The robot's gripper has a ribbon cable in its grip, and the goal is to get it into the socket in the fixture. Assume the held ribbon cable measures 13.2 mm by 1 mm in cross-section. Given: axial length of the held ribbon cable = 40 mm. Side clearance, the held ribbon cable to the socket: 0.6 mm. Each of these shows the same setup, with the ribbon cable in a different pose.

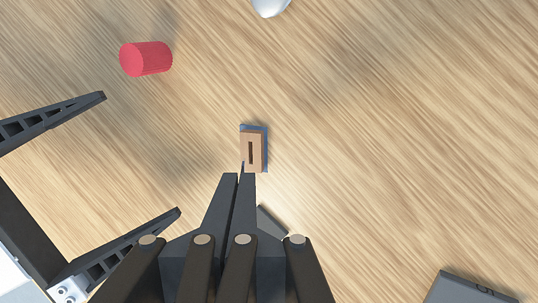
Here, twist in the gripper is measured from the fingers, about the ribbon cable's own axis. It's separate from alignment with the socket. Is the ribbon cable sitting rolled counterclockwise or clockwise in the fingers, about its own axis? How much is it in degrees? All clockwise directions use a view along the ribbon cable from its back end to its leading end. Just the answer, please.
3° clockwise
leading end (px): [243, 169]
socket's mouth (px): [250, 153]
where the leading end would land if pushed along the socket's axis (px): [259, 150]
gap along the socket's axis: 27.8 mm

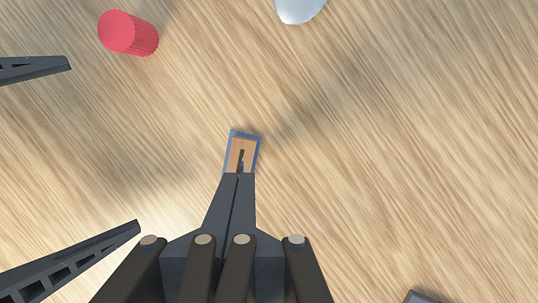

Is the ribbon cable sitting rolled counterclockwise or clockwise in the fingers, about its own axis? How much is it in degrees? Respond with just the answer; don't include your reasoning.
0°
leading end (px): [243, 169]
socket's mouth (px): [240, 162]
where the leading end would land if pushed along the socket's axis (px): [244, 164]
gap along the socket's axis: 10.5 mm
